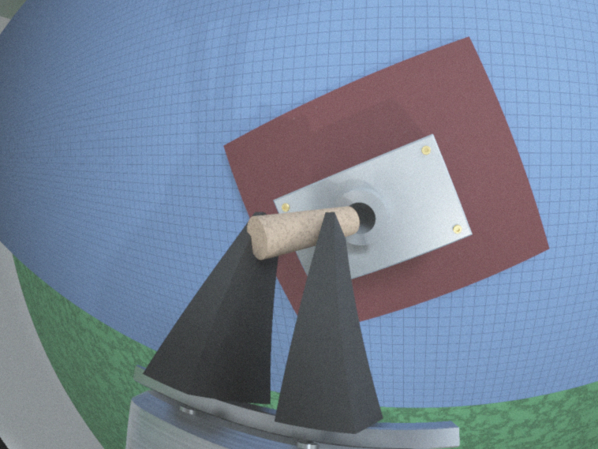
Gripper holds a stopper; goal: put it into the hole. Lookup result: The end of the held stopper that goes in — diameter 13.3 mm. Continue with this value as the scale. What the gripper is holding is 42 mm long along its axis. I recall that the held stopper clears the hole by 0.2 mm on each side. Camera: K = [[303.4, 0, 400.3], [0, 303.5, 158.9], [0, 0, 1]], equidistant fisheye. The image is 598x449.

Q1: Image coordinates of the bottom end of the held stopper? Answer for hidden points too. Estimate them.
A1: [348, 220]
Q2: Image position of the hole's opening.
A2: [359, 218]
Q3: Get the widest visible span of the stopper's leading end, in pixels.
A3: 29
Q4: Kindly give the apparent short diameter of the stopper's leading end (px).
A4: 20
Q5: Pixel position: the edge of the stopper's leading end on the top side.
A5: [348, 206]
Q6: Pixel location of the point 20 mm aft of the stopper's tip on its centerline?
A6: [310, 228]
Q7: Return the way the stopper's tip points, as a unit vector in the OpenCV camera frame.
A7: [0.58, 0.00, 0.81]
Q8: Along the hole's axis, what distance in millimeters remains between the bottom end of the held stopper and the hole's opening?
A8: 4.6 mm
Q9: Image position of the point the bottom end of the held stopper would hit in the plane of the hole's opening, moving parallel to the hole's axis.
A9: [351, 218]
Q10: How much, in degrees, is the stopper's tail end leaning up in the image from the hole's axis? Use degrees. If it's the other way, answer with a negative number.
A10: +1.6
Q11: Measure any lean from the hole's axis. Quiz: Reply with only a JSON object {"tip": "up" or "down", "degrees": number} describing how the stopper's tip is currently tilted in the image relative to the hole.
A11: {"tip": "down", "degrees": 1.6}
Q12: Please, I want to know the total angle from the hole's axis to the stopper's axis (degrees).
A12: 33.2
